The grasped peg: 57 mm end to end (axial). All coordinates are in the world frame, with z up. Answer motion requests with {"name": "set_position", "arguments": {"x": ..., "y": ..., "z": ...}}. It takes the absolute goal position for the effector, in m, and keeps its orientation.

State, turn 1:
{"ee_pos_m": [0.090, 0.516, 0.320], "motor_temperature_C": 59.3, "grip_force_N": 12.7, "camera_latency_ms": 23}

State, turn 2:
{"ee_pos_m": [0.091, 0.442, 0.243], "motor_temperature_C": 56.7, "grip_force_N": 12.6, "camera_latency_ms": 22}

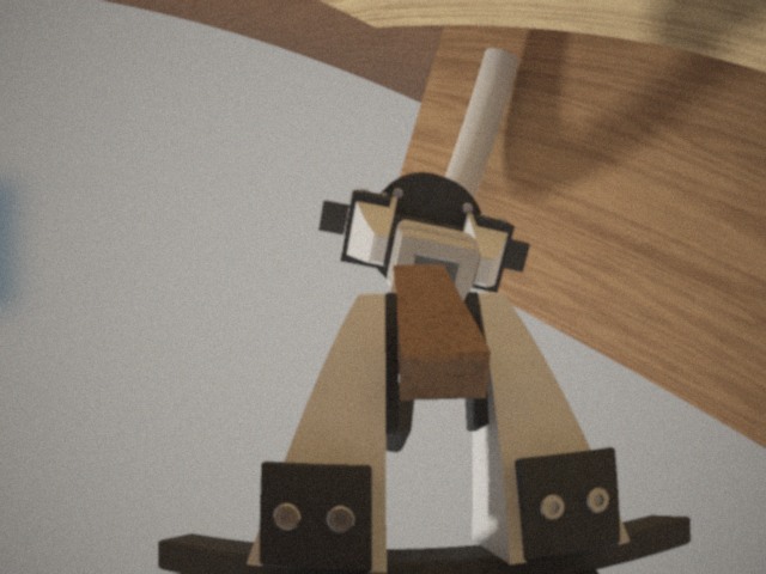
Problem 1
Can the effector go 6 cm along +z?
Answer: {"name": "set_position", "arguments": {"x": 0.091, "y": 0.442, "z": 0.303}}
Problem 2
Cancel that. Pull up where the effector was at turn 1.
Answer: [0.090, 0.516, 0.320]
